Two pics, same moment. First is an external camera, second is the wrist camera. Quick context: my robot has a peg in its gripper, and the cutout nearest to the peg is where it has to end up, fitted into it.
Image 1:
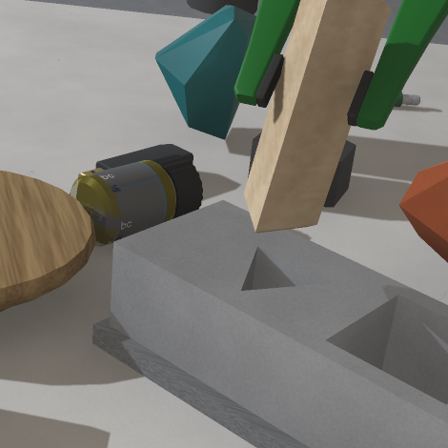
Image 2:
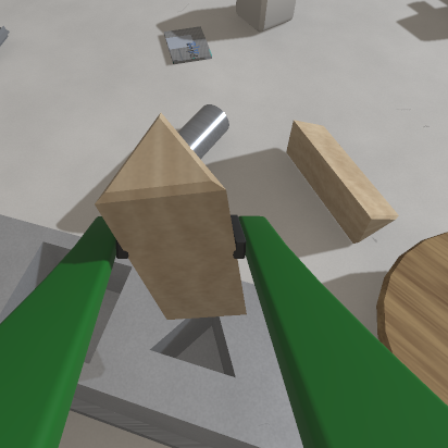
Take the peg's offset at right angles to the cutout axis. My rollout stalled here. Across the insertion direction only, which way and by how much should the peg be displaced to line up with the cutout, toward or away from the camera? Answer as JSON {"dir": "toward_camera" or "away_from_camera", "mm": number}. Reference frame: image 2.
{"dir": "toward_camera", "mm": 6}
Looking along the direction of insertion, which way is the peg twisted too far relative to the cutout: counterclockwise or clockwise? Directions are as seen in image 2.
counterclockwise
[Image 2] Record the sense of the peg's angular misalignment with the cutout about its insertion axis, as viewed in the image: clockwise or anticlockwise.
anticlockwise
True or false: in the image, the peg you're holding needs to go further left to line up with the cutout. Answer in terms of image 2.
True
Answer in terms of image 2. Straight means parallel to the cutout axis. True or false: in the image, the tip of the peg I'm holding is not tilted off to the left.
True
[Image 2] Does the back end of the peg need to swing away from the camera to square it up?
Yes
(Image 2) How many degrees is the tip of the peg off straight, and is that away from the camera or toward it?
4°, away from the camera
